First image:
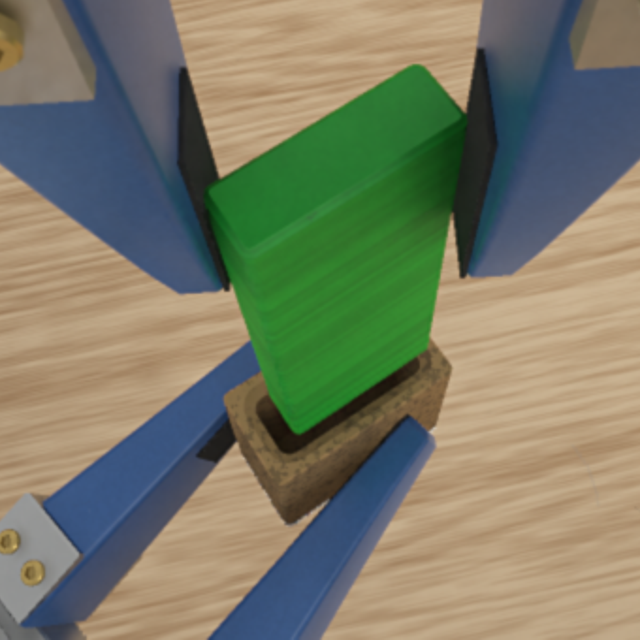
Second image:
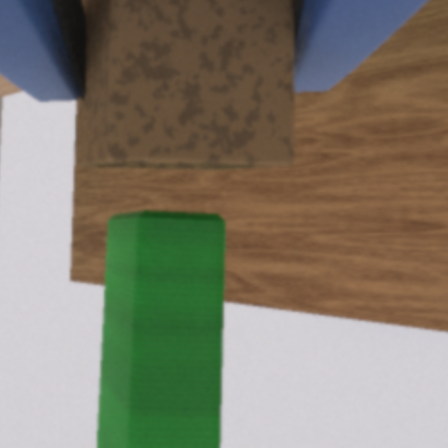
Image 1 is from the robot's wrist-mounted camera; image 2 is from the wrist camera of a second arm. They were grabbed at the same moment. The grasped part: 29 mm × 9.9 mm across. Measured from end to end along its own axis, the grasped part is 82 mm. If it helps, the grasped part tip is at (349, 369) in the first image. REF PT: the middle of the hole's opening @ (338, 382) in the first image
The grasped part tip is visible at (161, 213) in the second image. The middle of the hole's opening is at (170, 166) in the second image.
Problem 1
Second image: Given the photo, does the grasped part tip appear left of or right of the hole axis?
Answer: Left
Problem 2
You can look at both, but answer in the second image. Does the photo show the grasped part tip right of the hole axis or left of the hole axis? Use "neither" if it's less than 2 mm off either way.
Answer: neither
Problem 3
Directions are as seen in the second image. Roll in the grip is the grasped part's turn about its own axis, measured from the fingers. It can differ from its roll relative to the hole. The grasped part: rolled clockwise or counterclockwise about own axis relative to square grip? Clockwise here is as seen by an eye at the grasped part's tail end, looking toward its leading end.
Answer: Counterclockwise
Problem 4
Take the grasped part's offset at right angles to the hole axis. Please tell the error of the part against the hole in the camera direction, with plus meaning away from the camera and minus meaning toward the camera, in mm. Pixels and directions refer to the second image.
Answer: +1.8 mm
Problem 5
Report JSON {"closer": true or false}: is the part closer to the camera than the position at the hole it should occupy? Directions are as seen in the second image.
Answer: {"closer": false}
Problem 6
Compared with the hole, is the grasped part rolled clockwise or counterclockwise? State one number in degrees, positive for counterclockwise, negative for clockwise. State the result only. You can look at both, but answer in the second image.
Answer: 0
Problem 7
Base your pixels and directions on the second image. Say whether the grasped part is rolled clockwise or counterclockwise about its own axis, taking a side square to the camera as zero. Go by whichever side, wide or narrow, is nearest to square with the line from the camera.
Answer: Clockwise
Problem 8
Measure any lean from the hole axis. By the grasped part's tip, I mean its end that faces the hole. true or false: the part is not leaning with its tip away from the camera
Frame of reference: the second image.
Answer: false
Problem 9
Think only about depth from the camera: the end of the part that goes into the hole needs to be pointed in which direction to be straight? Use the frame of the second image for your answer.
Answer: Toward the camera
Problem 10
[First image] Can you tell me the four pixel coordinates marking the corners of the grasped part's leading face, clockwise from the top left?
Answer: (273, 392), (398, 310), (424, 346), (298, 431)
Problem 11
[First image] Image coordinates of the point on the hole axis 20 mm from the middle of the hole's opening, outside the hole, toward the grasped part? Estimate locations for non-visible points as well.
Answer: (338, 344)
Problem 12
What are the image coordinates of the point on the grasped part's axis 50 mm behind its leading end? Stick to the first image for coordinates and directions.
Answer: (343, 265)
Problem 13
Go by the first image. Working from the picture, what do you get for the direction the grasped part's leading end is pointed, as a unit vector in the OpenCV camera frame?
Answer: [0.05, 0.44, 0.89]
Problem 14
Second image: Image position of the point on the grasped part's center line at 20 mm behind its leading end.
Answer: (154, 386)
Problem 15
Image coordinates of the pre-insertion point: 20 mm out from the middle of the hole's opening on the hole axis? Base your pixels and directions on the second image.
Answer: (167, 337)
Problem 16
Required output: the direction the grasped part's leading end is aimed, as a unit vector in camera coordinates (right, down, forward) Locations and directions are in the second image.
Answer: [0.04, -0.97, 0.23]
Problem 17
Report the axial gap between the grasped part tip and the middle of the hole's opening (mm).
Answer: 5.8 mm
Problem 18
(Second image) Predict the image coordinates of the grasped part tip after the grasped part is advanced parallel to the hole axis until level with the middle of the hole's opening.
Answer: (161, 166)
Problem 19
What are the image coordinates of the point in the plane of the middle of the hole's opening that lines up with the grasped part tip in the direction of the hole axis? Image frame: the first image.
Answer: (349, 379)
